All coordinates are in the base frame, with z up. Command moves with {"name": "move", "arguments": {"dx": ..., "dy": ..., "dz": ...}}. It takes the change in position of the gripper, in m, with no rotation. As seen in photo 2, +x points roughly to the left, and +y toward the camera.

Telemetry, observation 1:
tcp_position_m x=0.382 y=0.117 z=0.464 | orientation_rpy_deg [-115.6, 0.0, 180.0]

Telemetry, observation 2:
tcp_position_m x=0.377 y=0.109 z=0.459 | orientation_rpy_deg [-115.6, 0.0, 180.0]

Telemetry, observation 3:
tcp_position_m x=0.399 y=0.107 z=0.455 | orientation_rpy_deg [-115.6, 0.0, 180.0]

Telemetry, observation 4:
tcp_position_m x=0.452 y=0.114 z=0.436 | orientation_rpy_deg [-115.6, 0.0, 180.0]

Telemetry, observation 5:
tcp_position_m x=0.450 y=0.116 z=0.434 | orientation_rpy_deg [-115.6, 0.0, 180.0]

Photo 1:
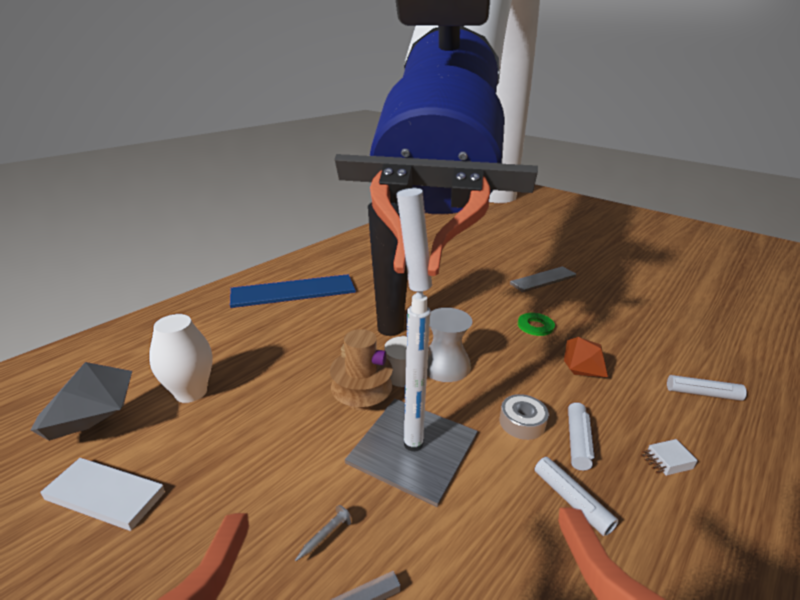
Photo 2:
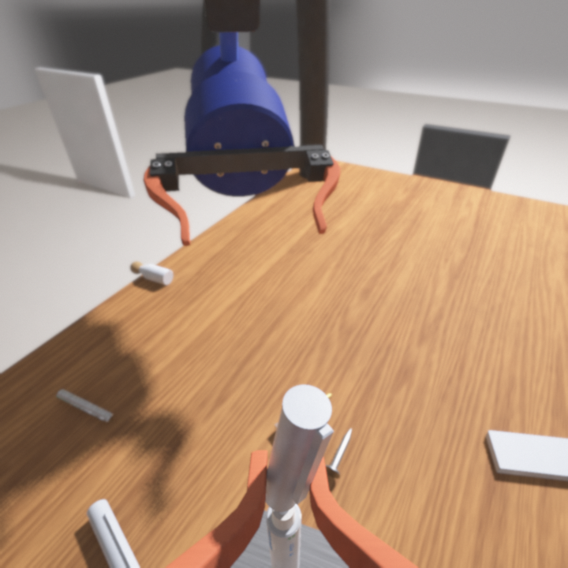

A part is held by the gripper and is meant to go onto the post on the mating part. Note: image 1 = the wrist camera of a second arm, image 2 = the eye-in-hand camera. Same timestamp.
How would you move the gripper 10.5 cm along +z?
{"name": "move", "arguments": {"dx": 0.000, "dy": 0.000, "dz": 0.105}}

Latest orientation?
[-115.6, 0.0, 180.0]

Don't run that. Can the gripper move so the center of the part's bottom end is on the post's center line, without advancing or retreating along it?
{"name": "move", "arguments": {"dx": -0.001, "dy": 0.002, "dz": 0.000}}
